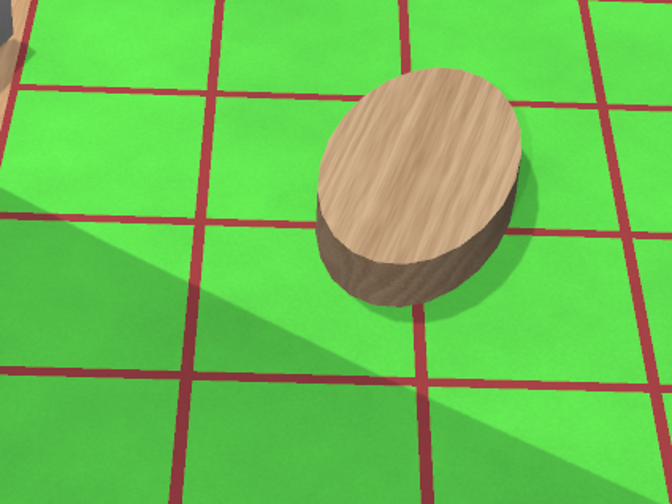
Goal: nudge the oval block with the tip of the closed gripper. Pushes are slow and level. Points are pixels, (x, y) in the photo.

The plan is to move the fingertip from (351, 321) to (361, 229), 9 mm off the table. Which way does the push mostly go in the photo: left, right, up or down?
up

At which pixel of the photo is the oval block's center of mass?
(419, 180)

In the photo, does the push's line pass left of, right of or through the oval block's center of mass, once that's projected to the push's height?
Left of it

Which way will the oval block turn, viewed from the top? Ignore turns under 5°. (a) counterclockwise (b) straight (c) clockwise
c
